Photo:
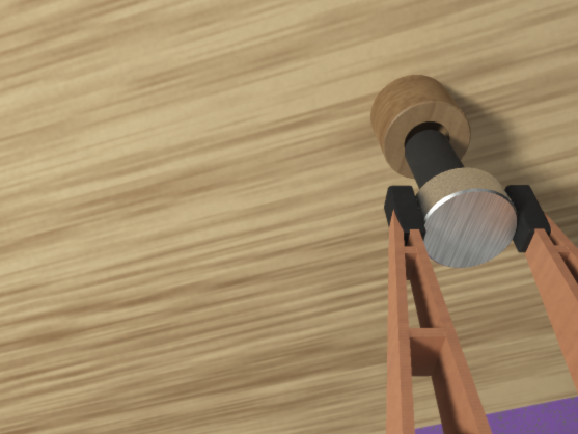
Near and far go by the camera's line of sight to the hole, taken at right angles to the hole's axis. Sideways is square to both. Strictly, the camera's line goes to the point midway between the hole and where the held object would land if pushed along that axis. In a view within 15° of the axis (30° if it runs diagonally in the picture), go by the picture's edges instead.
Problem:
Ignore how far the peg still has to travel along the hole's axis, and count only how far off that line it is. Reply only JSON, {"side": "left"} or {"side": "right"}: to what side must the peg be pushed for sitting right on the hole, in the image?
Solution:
{"side": "right"}
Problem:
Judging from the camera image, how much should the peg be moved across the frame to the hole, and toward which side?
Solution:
1 mm toward the right
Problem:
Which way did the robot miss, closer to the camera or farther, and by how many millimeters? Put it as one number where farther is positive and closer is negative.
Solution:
+1 mm
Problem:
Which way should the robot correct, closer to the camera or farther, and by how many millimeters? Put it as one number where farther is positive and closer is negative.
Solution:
-1 mm
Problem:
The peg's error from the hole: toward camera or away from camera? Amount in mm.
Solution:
Away from camera, 1 mm.
